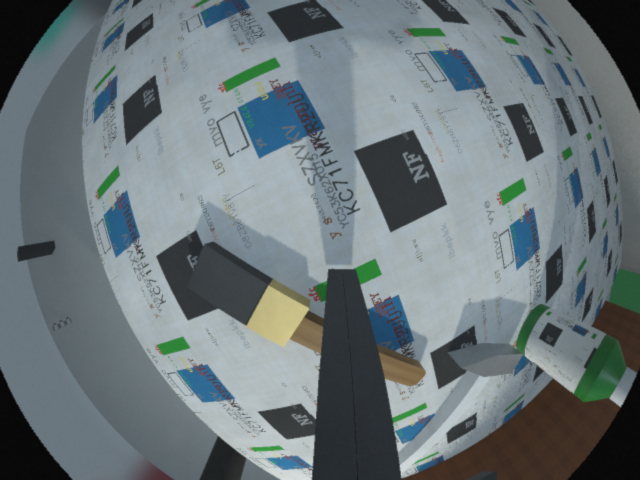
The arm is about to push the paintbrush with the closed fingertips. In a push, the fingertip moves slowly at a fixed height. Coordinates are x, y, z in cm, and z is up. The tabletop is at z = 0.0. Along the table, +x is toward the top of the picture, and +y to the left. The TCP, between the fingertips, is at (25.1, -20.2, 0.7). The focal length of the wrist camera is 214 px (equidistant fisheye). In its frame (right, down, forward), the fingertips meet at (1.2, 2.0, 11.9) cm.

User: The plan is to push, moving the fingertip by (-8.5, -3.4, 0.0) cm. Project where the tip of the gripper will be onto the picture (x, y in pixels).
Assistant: (382, 382)

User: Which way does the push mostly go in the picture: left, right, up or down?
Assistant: down

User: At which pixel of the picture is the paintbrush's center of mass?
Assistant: (304, 327)

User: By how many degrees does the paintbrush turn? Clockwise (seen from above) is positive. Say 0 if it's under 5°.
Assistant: 18

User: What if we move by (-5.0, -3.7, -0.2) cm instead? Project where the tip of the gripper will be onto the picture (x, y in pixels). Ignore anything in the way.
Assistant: (393, 342)

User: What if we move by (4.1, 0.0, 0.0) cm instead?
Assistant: (341, 200)

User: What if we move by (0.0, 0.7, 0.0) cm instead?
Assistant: (328, 275)
